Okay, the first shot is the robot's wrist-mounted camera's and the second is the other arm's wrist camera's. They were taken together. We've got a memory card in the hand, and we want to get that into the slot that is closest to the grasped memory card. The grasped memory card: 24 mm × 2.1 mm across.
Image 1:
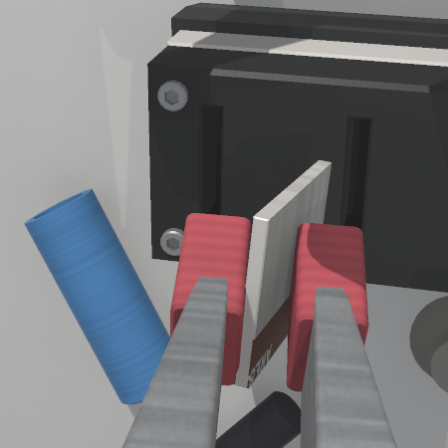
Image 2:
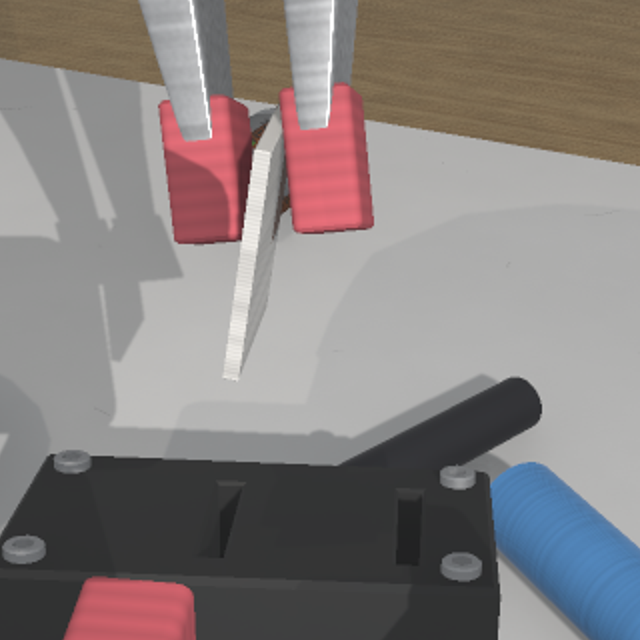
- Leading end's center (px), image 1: (315, 231)
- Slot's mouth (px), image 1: (355, 182)
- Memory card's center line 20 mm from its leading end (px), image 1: (278, 273)
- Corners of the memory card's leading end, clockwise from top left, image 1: (319, 159), (331, 162), (312, 300), (300, 297)
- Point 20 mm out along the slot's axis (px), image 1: (346, 227)
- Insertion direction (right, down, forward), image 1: [0.18, -0.38, 0.91]
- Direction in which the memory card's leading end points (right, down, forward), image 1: [0.32, -0.24, 0.91]
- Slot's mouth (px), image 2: (220, 517)
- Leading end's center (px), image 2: (245, 342)
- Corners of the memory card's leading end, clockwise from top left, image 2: (252, 305), (266, 308), (238, 382), (222, 378)
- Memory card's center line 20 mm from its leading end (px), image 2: (265, 208)
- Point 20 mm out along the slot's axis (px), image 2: (218, 392)
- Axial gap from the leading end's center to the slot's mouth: 29.0 mm
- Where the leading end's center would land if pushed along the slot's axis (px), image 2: (247, 527)
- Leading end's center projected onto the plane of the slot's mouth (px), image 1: (333, 165)

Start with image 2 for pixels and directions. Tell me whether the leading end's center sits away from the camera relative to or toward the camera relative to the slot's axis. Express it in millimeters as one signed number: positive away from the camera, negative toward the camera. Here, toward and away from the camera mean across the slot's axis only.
-3.6

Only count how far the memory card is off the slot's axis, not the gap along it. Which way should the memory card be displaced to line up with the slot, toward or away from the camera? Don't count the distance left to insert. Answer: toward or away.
away

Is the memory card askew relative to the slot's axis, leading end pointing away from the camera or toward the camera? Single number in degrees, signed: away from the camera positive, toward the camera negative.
8.4

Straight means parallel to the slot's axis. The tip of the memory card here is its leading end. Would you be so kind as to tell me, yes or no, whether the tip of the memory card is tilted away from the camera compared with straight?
Yes

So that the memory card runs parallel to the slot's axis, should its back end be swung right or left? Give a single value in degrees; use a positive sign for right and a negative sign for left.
-7.8

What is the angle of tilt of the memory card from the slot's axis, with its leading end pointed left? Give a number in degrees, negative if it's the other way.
7.8

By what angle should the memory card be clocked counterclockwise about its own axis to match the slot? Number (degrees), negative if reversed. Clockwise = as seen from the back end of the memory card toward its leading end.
3.0

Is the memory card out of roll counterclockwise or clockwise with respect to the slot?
Clockwise
